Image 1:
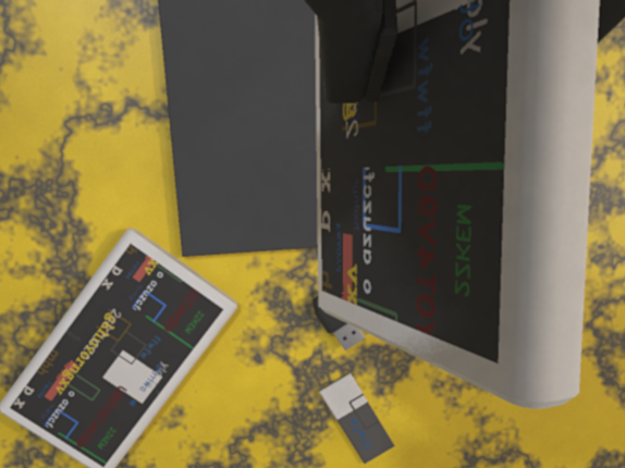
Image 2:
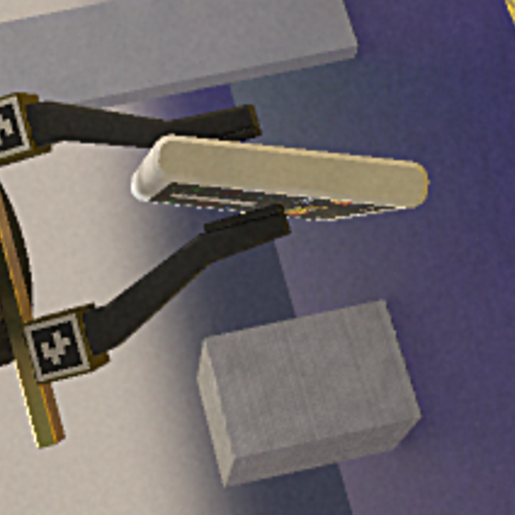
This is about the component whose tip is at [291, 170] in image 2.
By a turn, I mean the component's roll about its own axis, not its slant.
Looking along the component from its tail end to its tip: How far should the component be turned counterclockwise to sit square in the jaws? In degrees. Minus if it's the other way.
-22
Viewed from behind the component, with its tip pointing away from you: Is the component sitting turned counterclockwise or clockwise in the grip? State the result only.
Counterclockwise
